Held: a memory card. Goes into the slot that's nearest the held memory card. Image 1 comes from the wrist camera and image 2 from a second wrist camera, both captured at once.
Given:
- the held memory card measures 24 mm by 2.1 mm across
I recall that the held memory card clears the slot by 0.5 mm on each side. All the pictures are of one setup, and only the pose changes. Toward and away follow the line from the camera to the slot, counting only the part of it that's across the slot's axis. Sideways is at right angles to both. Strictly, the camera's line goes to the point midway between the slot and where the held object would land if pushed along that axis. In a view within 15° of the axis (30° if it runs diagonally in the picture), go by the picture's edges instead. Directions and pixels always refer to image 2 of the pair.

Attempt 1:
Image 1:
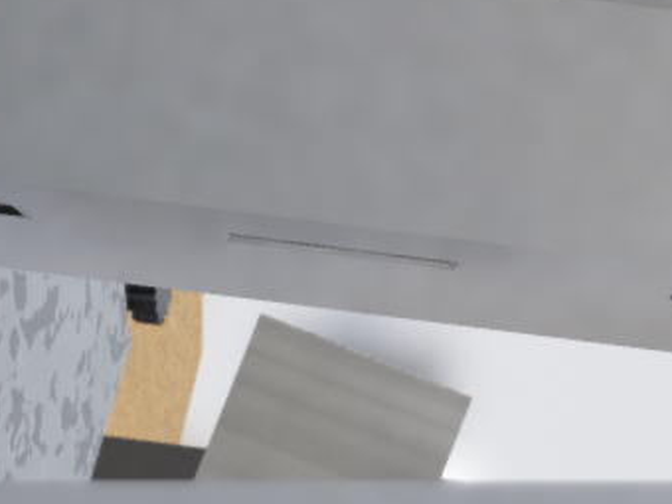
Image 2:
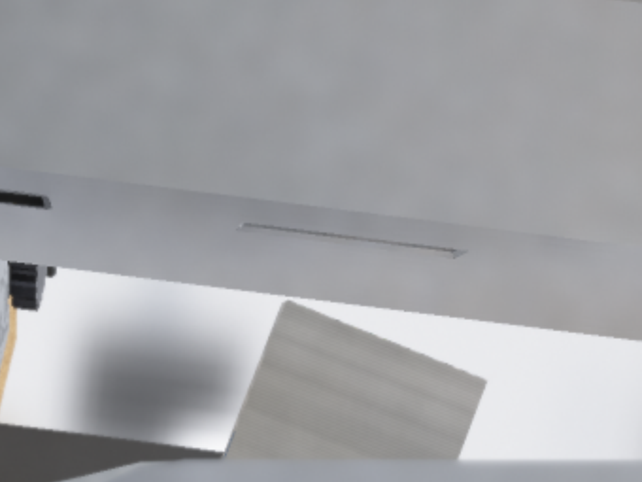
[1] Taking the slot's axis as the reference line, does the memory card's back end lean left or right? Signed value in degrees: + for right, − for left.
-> -14
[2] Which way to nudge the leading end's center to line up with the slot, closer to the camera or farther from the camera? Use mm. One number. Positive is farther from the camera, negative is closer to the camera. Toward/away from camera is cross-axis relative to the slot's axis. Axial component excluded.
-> 2.4
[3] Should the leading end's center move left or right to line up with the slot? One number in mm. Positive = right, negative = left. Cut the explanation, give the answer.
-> -4.9
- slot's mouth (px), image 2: [350, 240]

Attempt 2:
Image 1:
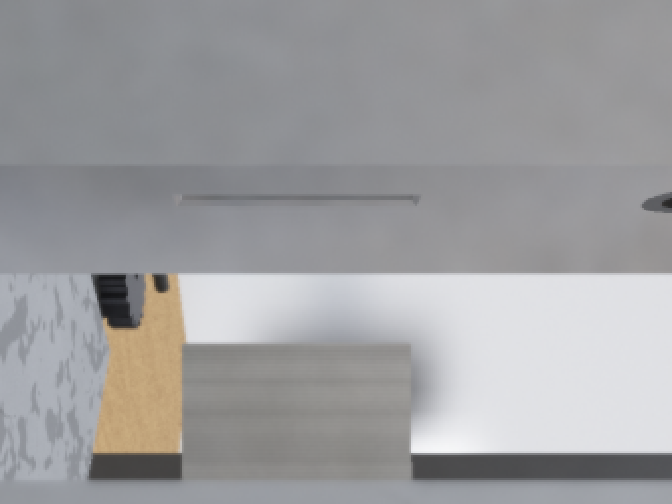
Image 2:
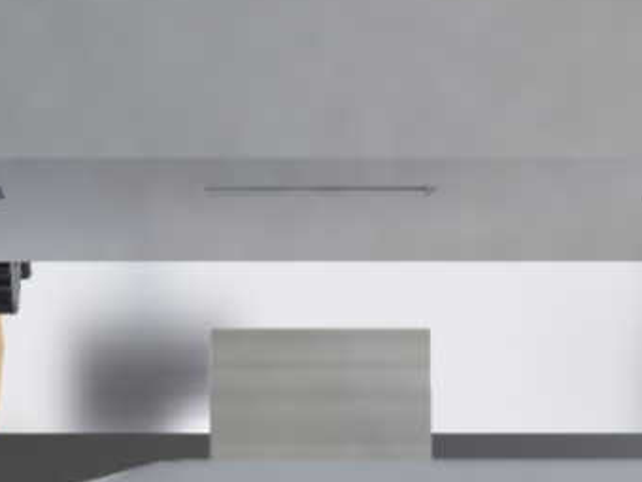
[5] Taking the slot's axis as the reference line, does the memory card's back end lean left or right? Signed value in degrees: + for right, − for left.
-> 0
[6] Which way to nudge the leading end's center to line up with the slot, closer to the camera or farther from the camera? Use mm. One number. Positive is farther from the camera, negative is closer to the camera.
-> 0.0
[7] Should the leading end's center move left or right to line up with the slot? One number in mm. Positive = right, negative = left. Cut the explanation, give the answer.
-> 0.0
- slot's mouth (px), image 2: [317, 191]

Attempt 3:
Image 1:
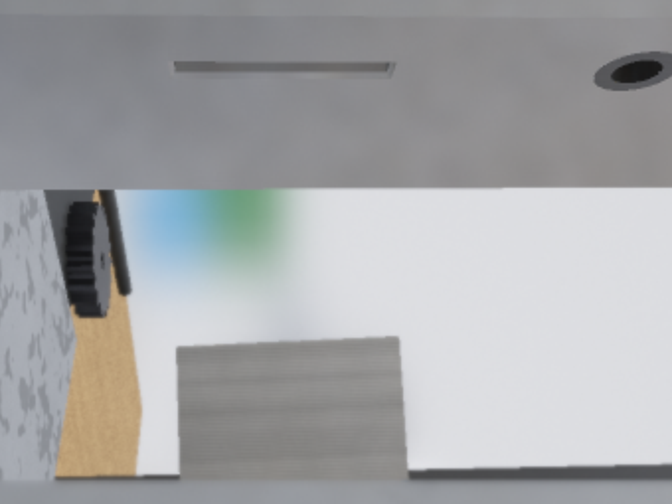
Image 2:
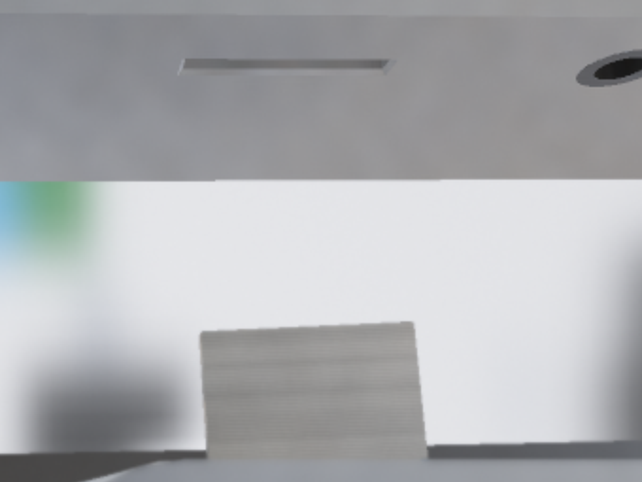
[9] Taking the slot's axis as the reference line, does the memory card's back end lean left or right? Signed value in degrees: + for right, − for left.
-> 2
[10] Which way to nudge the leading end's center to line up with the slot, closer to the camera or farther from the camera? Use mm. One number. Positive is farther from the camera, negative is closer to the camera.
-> 3.8
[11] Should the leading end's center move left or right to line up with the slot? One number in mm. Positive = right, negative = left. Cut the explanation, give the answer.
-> -0.9
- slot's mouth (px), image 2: [286, 67]

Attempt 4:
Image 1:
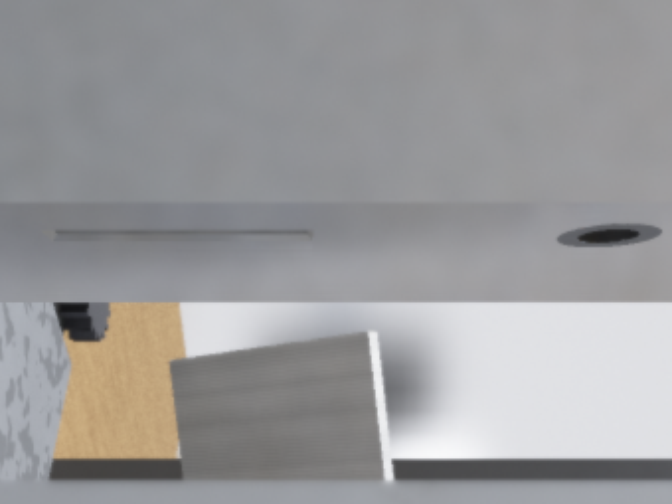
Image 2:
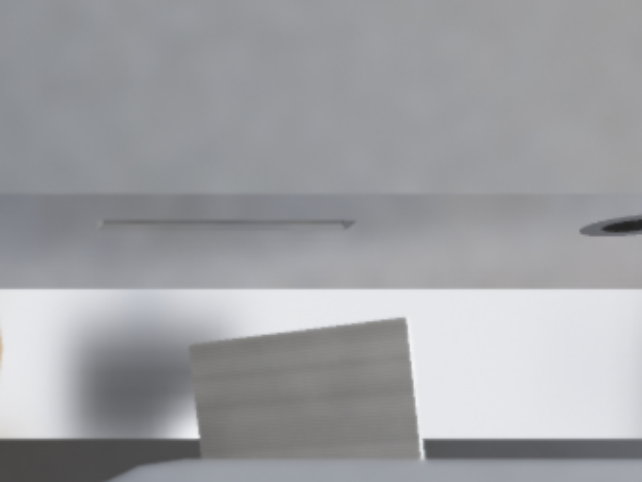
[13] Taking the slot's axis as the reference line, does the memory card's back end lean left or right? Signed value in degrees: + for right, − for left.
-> 6
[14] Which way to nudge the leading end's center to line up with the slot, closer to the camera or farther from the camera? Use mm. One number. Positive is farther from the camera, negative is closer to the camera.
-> -7.6
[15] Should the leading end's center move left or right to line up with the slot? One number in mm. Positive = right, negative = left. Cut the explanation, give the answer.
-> -7.1
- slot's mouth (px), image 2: [224, 225]

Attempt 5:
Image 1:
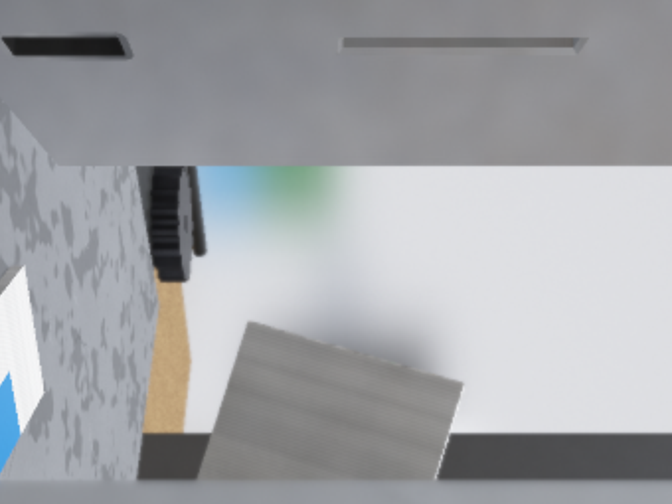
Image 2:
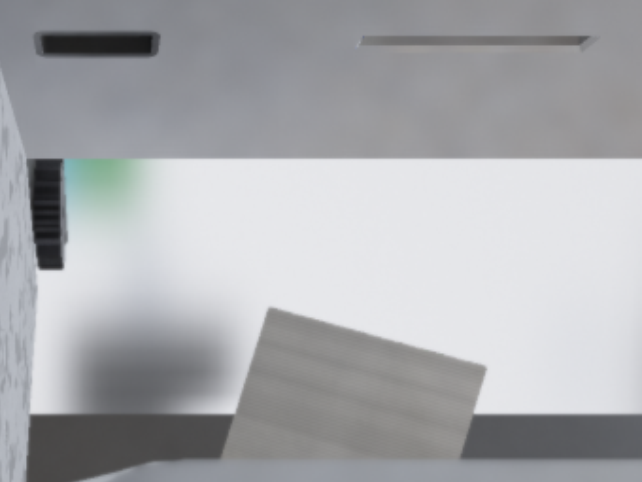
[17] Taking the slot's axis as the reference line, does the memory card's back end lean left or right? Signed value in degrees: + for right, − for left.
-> -17
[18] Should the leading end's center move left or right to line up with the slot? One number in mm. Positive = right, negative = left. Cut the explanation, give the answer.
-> 10.8
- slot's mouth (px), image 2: [474, 44]

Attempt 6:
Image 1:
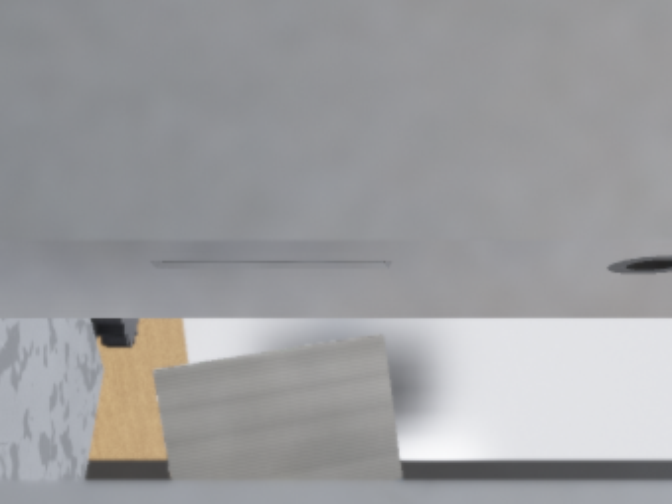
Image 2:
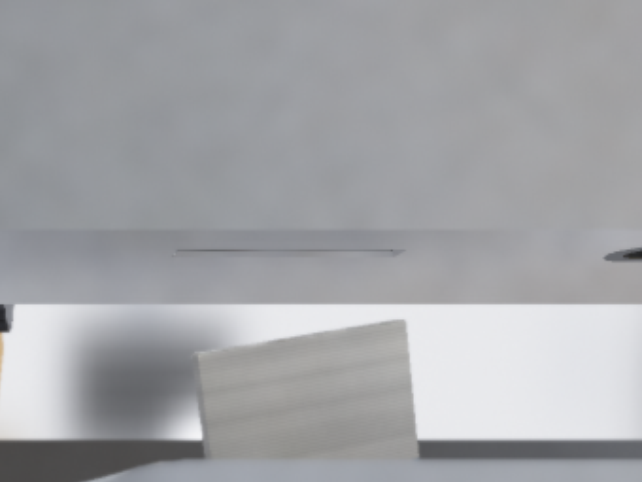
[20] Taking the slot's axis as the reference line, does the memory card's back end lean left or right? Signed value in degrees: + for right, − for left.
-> 6
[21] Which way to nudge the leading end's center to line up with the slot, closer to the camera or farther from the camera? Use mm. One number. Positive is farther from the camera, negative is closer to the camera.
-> 6.1
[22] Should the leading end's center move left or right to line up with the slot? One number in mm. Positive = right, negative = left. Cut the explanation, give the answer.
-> -1.4
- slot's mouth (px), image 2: [287, 253]
